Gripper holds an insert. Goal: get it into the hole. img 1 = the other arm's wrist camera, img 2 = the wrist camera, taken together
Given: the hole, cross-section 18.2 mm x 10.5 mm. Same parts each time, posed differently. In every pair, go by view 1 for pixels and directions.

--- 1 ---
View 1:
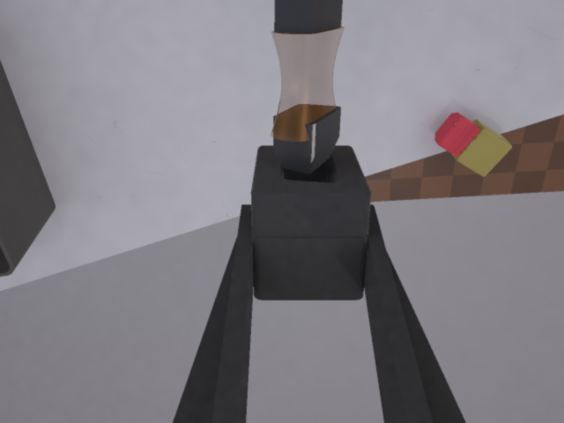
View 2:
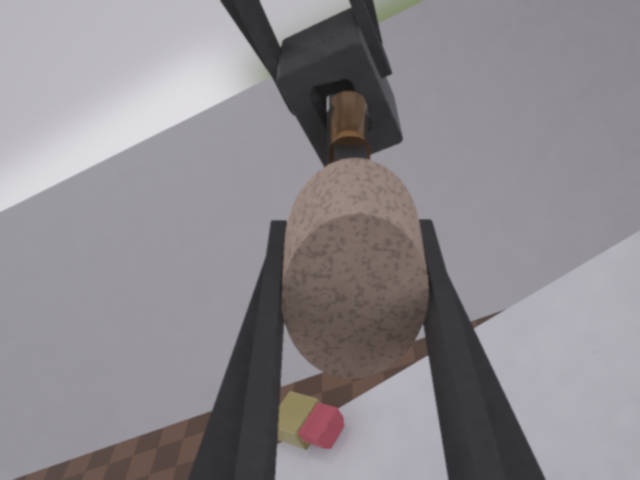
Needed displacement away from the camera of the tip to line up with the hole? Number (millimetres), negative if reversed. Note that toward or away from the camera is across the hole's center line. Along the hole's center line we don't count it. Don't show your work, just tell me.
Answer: -1.6
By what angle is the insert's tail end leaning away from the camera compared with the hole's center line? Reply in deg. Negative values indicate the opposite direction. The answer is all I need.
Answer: 0
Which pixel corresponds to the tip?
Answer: [305, 162]
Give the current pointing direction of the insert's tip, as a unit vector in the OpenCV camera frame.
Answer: [-0.01, 0.92, 0.40]
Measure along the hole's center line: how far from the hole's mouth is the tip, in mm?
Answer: 0.2 mm

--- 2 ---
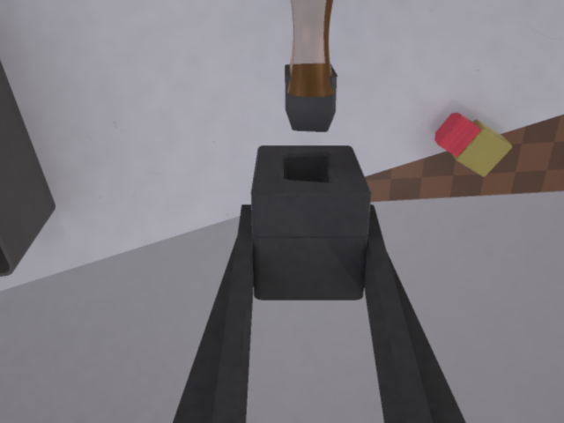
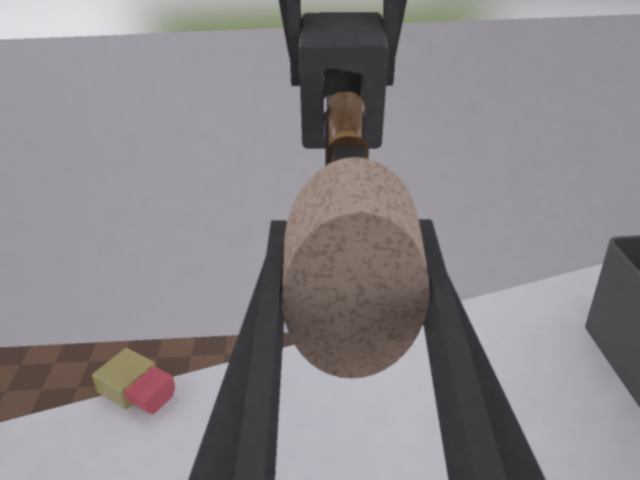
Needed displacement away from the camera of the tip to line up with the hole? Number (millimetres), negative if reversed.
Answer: 0.2
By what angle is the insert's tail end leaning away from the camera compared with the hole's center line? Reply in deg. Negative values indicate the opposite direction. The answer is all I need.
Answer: 0
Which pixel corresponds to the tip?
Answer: [308, 123]
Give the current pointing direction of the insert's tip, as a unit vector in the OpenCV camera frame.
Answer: [0.01, 0.92, 0.40]
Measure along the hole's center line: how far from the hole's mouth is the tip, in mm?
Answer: 9.3 mm

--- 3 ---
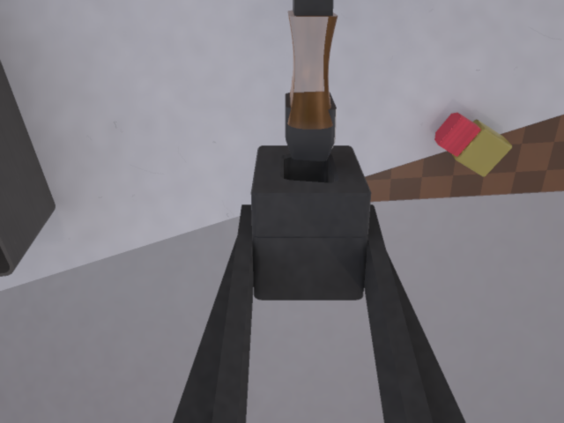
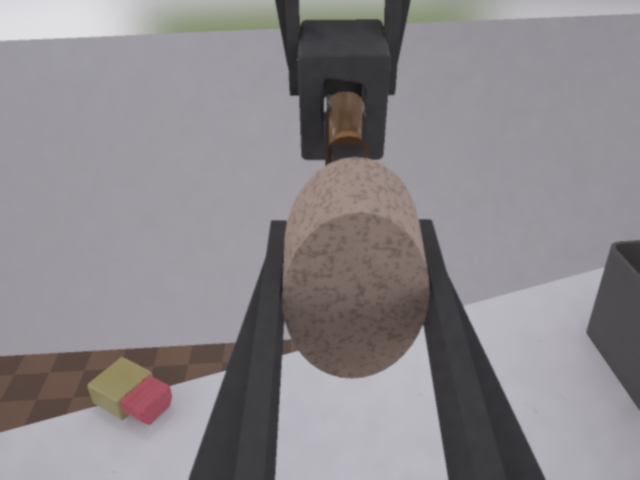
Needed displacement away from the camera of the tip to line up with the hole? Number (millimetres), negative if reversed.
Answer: 0.0
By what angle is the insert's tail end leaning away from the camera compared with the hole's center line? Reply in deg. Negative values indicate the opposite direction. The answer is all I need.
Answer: 0
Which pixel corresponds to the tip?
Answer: [308, 151]
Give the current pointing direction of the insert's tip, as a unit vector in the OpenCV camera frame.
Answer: [0.00, 0.92, 0.40]
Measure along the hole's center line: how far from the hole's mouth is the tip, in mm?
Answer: 3.3 mm

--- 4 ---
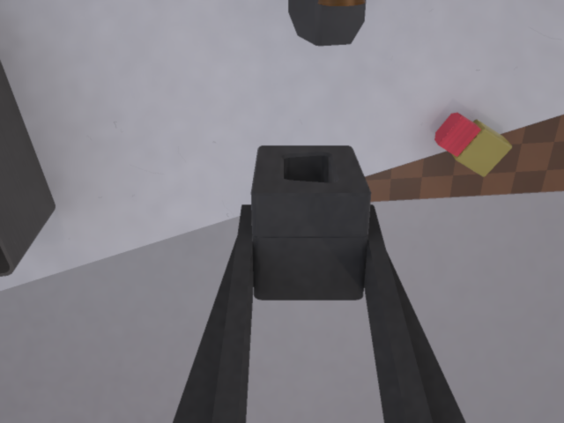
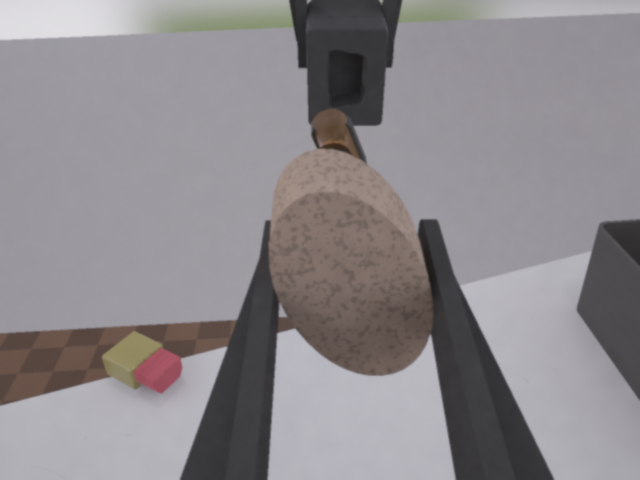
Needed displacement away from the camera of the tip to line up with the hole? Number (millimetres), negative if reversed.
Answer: -3.6
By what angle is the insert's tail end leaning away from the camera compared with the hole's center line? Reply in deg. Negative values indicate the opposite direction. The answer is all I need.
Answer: -8
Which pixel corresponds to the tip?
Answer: [322, 38]
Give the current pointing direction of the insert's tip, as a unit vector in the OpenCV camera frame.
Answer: [0.01, 0.85, 0.52]
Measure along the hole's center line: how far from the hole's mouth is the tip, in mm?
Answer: 25.8 mm
